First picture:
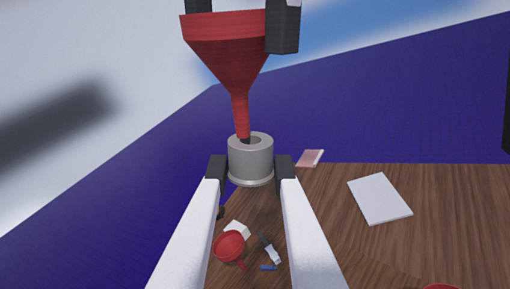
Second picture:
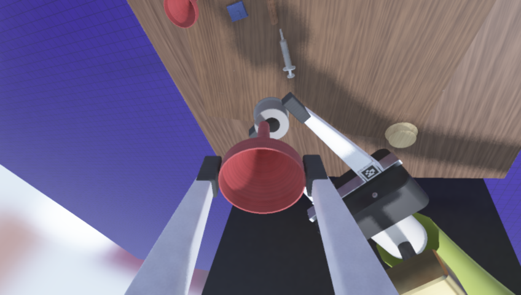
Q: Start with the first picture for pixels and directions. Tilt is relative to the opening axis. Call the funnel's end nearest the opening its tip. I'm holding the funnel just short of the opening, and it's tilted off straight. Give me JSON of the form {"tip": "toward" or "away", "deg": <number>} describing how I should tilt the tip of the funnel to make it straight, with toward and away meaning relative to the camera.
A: {"tip": "toward", "deg": 3}
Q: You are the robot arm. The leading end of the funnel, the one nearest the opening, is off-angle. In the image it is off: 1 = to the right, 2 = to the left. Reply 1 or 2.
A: 1
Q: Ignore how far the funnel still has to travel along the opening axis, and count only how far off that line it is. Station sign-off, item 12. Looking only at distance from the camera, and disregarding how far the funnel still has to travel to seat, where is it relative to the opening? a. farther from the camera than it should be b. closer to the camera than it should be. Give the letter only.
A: a
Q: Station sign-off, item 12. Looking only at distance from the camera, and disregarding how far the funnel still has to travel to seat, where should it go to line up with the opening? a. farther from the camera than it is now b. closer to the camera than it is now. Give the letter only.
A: b
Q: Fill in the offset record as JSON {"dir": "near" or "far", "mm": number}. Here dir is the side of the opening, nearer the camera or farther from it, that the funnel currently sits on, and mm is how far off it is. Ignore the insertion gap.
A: {"dir": "far", "mm": 4}
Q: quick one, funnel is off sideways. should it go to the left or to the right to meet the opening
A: to the right
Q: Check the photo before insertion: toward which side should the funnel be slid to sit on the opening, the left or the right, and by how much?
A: The right, 4 mm
